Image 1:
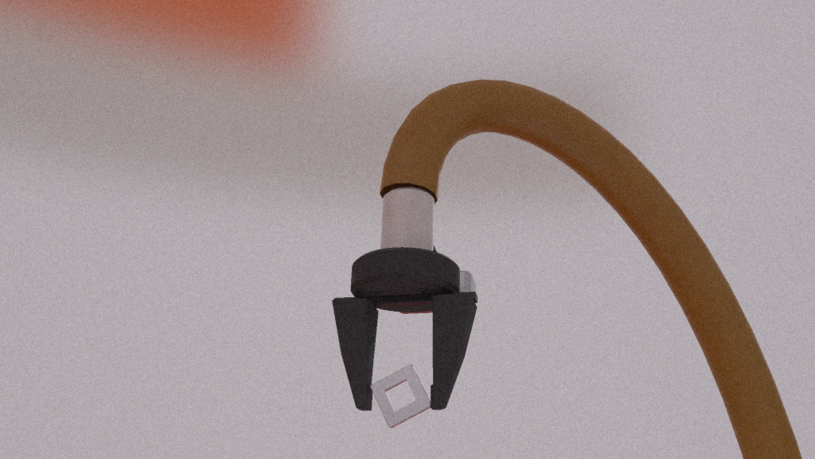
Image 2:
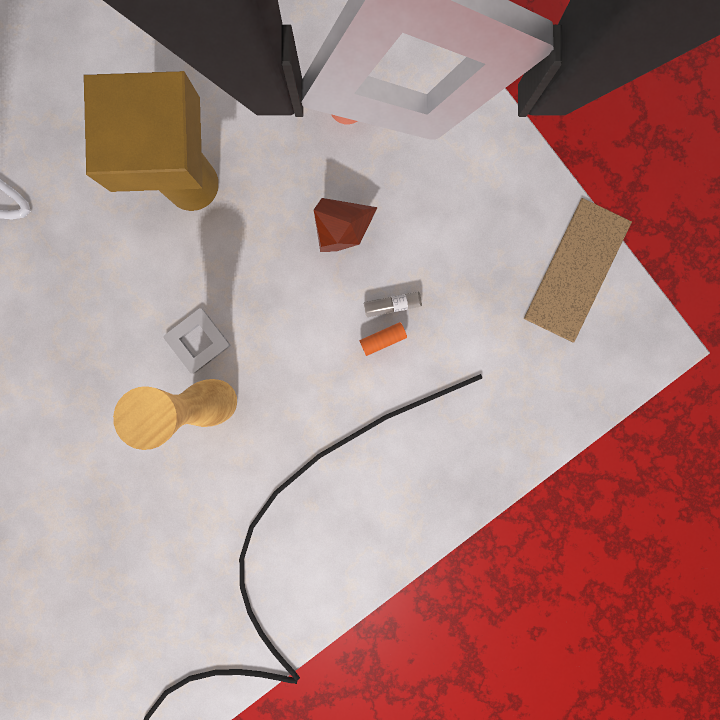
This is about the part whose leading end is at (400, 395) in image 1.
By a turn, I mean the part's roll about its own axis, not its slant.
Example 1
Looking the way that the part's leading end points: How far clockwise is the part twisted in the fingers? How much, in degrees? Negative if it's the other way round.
+27.2
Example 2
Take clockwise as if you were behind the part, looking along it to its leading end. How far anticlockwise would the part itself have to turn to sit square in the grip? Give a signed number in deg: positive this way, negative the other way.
+27.2
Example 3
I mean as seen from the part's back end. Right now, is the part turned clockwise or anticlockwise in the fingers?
clockwise
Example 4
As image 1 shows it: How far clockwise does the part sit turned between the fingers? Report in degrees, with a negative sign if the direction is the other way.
-27.2
